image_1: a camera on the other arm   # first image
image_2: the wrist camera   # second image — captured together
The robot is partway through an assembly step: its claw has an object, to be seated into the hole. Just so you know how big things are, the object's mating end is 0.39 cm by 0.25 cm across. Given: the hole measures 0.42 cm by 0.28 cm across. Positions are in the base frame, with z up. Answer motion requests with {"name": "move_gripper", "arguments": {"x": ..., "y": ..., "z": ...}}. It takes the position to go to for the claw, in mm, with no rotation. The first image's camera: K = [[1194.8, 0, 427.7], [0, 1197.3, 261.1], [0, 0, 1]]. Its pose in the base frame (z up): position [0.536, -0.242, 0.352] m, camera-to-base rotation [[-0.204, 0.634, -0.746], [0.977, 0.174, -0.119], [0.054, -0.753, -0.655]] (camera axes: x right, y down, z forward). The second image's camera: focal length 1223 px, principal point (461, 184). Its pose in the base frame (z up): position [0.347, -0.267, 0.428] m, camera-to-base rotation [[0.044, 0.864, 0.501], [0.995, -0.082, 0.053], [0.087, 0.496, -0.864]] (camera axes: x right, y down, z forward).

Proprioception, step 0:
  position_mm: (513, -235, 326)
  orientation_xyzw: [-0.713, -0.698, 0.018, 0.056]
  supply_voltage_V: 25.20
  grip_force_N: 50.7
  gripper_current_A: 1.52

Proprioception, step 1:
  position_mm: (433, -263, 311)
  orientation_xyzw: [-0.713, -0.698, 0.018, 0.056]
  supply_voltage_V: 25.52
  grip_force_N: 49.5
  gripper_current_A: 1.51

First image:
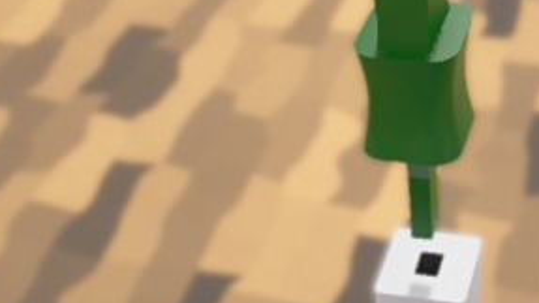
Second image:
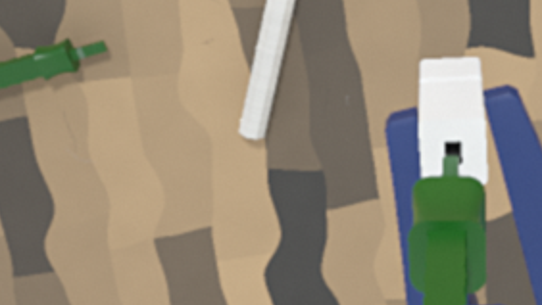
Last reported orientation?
[-0.713, -0.698, 0.018, 0.056]
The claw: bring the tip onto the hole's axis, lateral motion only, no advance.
{"name": "move_gripper", "arguments": {"x": 433, "y": -263, "z": 311}}
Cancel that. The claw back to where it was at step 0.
{"name": "move_gripper", "arguments": {"x": 513, "y": -235, "z": 326}}
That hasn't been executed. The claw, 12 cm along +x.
{"name": "move_gripper", "arguments": {"x": 553, "y": -263, "z": 311}}
